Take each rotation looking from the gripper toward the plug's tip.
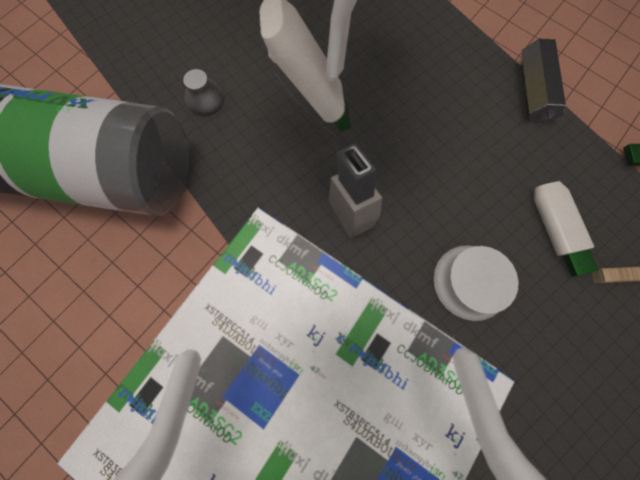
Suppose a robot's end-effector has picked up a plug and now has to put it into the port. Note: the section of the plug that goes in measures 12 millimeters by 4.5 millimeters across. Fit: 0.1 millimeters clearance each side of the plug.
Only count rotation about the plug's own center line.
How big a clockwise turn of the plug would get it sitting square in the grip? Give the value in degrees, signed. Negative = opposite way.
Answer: 31.2
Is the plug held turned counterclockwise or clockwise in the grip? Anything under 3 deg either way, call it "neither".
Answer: counterclockwise
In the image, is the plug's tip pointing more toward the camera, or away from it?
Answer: away
